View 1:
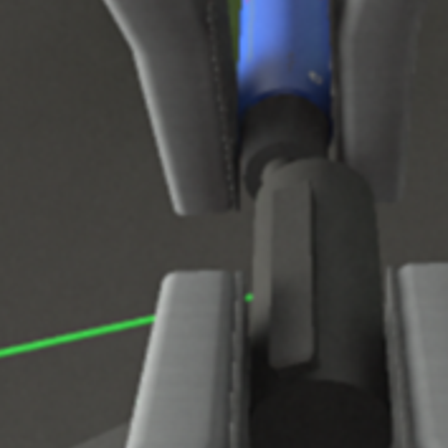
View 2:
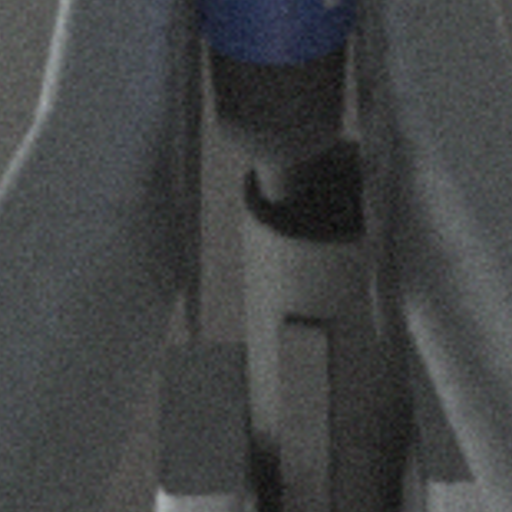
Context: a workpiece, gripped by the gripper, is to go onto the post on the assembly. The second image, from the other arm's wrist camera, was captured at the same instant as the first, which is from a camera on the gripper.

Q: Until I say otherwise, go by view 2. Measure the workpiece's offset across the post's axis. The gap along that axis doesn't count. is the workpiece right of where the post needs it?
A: yes

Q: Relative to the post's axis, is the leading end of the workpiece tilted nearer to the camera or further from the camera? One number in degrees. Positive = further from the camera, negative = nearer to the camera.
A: 0

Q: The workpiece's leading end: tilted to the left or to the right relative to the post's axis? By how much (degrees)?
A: 0°

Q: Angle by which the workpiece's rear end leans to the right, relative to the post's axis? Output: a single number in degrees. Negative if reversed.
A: 0
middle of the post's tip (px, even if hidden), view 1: (285, 209)
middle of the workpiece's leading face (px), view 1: (315, 209)
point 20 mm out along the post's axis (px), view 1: (285, 304)
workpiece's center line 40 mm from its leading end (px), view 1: (320, 416)
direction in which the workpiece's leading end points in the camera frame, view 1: [0.02, -0.68, 0.74]
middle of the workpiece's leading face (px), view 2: (325, 187)
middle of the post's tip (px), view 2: (282, 187)
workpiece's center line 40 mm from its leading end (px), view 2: (328, 475)
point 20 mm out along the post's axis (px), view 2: (287, 340)
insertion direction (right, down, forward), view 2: [-0.04, -0.82, -0.58]
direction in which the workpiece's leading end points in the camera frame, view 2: [-0.04, -0.82, -0.57]
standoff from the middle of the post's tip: 0.2 mm
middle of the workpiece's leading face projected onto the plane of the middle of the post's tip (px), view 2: (325, 186)
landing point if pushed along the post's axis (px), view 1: (315, 208)

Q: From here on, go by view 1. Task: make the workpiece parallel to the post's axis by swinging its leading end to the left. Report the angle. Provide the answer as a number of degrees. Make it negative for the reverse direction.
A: 0
